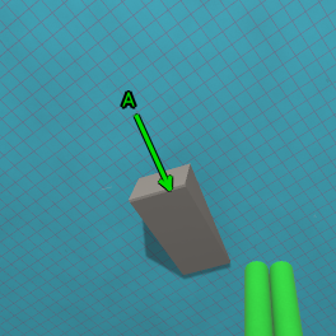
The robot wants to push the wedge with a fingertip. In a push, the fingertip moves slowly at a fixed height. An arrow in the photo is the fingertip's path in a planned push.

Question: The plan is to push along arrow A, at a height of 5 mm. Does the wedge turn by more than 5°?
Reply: No
